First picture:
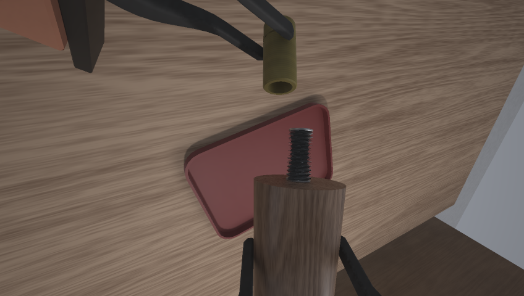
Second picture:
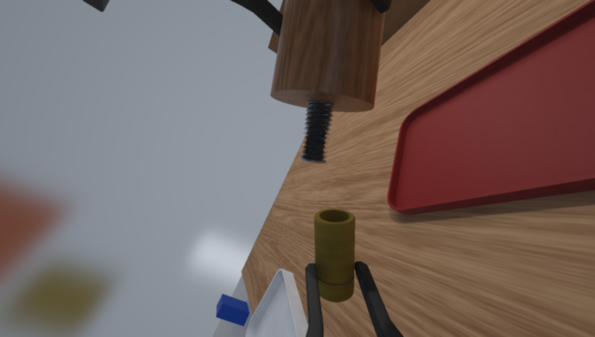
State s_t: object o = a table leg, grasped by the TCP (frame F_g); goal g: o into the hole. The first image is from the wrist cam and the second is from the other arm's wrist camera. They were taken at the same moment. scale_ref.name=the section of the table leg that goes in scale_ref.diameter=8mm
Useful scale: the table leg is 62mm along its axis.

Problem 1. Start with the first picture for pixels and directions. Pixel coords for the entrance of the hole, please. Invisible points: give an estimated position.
[279, 87]

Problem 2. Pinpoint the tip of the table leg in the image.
[300, 129]

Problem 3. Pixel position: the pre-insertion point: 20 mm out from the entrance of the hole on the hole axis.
[280, 145]

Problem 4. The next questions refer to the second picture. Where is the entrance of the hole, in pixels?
[334, 215]

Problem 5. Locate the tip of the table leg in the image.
[312, 161]

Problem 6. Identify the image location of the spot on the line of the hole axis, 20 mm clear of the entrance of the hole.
[334, 145]

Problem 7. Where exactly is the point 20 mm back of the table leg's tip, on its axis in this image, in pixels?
[322, 89]

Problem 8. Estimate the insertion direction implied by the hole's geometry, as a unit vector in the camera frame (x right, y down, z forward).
[0.04, 0.98, 0.20]

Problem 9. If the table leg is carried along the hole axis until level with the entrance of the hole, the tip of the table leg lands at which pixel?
[313, 211]

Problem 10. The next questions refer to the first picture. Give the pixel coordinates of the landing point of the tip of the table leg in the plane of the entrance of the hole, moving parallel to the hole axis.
[299, 85]

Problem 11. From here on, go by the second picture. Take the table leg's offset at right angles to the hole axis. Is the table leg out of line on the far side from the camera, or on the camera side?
On the far side from the camera, 3.1 mm.

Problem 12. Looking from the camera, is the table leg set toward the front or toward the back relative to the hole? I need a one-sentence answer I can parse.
It is set toward the back.

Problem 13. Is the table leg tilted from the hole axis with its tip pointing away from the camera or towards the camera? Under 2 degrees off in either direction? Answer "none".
towards

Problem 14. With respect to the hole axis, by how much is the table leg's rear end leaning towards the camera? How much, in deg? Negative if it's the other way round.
-6

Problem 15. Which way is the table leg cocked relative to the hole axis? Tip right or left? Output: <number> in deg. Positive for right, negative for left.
-9

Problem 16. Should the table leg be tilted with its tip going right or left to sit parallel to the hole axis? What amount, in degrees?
9 degrees right
